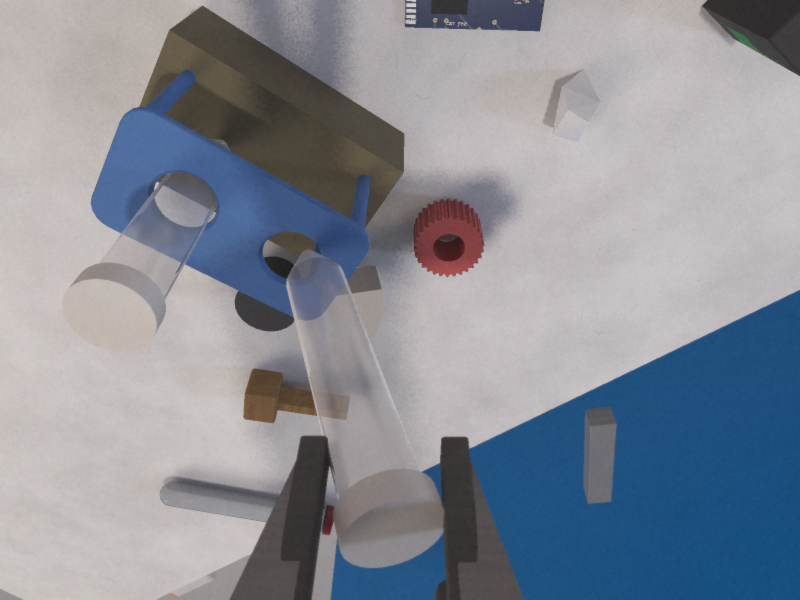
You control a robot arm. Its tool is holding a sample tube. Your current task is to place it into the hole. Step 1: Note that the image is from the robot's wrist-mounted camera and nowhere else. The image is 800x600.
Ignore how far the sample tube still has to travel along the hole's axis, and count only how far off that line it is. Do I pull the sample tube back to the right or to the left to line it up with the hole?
left
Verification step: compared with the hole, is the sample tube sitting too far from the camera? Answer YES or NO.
NO
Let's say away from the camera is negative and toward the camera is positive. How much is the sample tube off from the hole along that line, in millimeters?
+4.3 mm
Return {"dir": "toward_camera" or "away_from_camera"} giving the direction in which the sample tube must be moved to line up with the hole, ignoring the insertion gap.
{"dir": "away_from_camera"}
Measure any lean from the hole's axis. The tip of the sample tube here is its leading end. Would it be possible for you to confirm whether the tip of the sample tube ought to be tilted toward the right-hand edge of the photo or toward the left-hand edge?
It ought to be tilted toward the right-hand edge.
